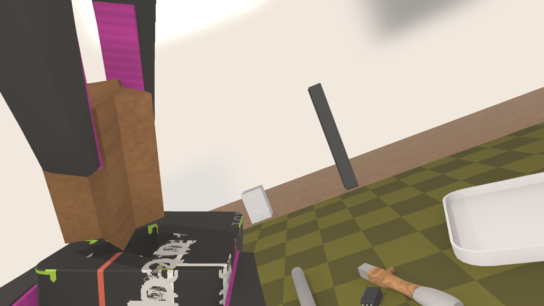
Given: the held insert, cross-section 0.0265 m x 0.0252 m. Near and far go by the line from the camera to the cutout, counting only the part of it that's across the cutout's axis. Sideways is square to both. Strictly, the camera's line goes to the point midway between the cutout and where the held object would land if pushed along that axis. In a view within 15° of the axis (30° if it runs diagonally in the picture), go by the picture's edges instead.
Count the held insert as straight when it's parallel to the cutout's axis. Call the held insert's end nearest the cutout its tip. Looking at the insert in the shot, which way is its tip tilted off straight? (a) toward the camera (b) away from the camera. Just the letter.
b
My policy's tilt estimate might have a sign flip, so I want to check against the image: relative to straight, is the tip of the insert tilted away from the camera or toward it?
The tip is tilted away from the camera.
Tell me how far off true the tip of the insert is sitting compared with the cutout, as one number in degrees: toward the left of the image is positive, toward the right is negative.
-5.1°
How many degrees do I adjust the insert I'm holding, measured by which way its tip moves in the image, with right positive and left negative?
-5.1°
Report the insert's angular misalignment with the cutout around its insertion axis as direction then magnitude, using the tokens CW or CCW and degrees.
CW 3.8
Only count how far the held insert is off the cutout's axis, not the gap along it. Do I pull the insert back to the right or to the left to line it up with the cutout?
right
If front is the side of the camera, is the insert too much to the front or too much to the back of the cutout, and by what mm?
Too much to the back, 4.1 mm.
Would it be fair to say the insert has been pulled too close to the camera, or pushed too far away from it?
pushed
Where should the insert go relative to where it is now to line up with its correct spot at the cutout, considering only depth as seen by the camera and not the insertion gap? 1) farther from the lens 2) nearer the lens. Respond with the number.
2
